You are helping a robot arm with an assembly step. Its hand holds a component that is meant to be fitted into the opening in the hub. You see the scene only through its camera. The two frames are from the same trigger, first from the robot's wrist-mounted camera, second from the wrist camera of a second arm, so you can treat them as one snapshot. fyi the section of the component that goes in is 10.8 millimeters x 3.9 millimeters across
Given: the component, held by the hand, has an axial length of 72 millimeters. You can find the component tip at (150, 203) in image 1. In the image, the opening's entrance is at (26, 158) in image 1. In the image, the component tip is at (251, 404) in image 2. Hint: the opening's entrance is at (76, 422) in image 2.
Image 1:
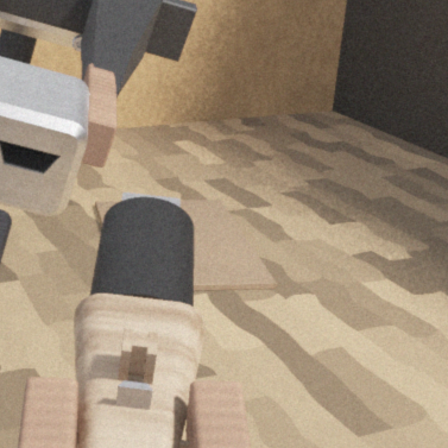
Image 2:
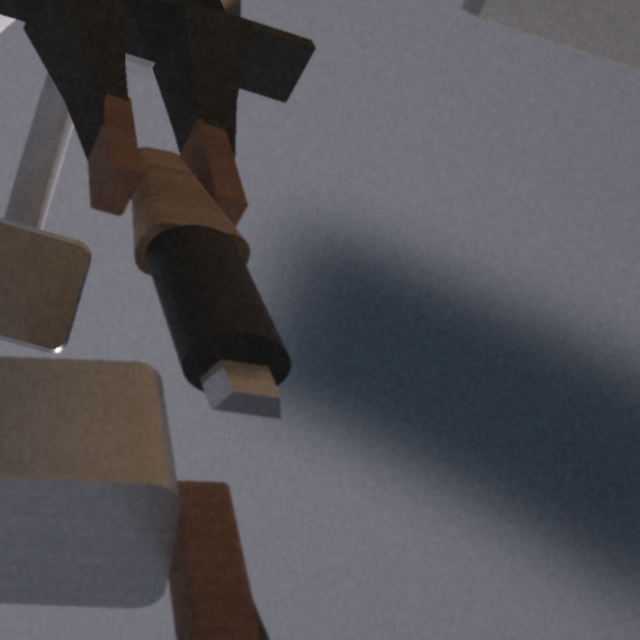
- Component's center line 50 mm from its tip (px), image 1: (134, 380)
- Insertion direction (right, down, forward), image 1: [0.01, -0.54, 0.84]
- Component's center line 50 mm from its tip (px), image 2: (177, 218)
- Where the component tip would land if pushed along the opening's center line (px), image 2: (258, 429)
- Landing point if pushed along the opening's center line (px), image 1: (149, 190)
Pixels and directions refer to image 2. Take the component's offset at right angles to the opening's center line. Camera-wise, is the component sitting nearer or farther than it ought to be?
farther
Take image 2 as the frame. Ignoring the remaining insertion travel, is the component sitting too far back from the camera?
Yes.
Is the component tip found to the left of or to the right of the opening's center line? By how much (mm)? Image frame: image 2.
Right, 23.8 mm
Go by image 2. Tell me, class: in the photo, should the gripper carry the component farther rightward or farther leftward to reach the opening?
It should carry it farther leftward.
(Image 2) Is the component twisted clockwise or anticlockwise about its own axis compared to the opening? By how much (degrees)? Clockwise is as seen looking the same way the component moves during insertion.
Anticlockwise, 12 degrees
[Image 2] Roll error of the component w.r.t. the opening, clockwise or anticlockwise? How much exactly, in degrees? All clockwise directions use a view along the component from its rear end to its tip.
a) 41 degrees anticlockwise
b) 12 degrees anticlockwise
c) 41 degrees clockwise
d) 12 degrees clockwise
b
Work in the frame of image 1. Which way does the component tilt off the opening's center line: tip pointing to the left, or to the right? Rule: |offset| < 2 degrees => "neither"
Right
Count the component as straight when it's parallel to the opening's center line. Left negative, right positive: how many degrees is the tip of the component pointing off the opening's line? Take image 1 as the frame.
5°
